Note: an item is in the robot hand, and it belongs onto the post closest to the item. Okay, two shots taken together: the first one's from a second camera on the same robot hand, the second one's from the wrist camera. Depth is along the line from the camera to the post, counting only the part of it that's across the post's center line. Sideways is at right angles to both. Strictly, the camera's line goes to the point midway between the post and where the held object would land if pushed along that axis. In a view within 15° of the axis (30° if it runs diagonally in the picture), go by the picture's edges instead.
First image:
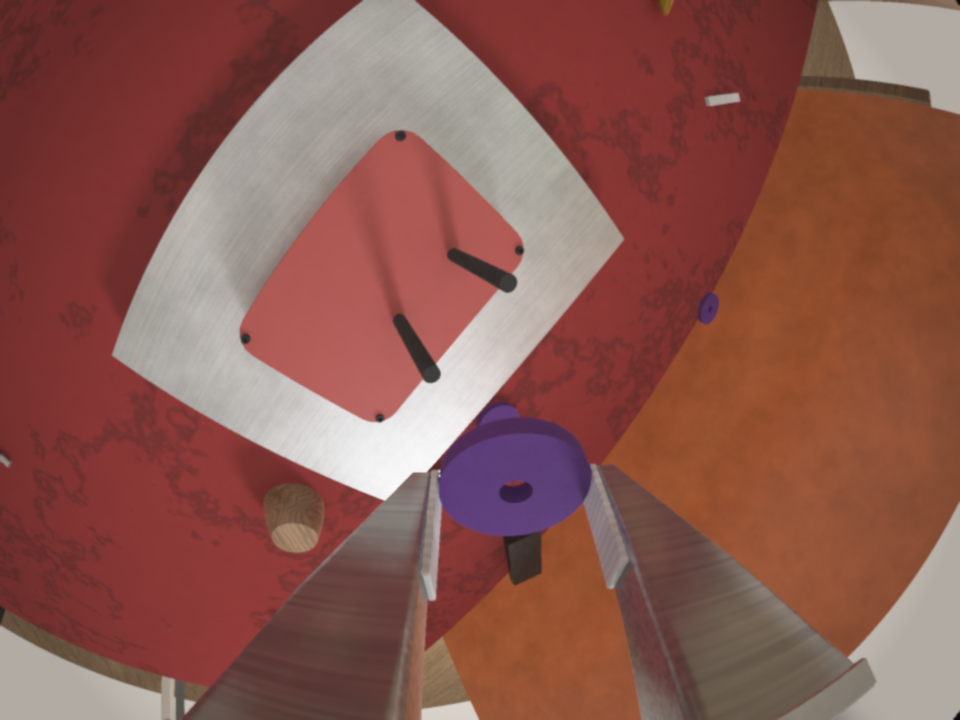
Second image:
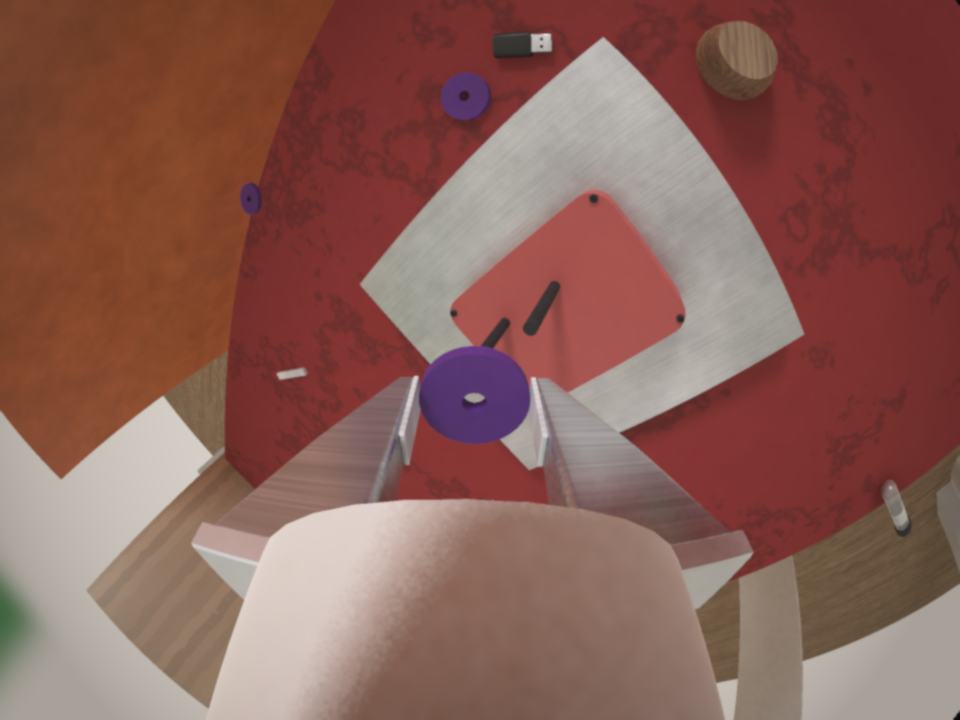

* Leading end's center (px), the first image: [513, 474]
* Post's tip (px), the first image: [431, 374]
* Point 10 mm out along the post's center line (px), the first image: [440, 390]
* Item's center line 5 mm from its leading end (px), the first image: [515, 491]
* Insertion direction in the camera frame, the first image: [-0.37, -0.41, 0.84]
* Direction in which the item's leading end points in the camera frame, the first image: [-0.01, -0.46, 0.89]
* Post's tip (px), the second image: [530, 329]
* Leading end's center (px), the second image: [474, 392]
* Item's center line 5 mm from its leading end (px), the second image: [474, 402]
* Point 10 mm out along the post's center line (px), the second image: [523, 340]
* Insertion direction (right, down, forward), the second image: [0.37, -0.49, 0.79]
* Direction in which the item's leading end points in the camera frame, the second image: [0.01, -0.51, 0.86]
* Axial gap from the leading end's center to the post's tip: 49.1 mm
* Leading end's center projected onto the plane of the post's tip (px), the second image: [519, 324]
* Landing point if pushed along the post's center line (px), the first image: [445, 375]

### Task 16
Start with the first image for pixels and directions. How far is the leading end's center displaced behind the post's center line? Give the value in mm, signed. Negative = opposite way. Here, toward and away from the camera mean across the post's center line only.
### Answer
2.8

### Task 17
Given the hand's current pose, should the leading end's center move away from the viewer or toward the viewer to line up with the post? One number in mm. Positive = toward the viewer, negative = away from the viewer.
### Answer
2.8

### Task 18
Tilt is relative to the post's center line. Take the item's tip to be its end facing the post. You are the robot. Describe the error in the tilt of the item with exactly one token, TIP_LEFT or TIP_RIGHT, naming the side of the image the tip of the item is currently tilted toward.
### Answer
TIP_RIGHT

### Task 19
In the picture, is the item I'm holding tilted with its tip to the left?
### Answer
No
